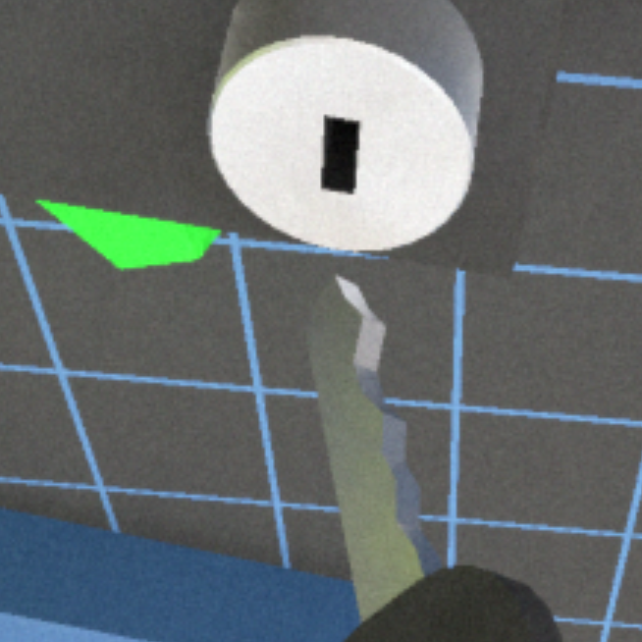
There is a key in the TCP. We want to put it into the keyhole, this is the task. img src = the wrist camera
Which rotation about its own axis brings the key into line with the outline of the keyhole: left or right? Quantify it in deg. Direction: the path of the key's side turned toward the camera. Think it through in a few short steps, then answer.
Across its tip, its midline runs from [330, 297] to [346, 280]
Matched to the keyhole, that would run from [337, 298] to [339, 279]
So it's rolled about 35° right
So: Left, 35°

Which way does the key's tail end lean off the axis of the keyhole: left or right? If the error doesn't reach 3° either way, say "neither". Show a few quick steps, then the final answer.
Tip at [338, 289]
30 mm back along its center line: [397, 571]
If it were straight, that would be at [291, 572]
The difference has a component of 104.8 px right
At about 12.47 px/mm, that's 104.8 / 12.47 = 8.4 mm
Its tail end leans asin(8.4 / 30) = 16° that way, so its tip points left
So: Right

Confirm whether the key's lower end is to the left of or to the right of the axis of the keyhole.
Right

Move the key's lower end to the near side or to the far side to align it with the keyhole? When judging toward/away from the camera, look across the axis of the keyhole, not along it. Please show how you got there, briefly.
Tip at [338, 289], keyhole at [340, 155]
Gap along the axis ≈ 13.0 mm
Pushed straight in, it lands at [355, 184]
Its miss has a component of 24.2 px to the far side
Scale that way ≈ 8.3 px/mm
Offset = 24.2 / 8.3 = 2.9 mm
So: Near side
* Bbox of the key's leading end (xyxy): [319, 275, 357, 302]
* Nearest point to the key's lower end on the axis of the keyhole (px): [321, 261]
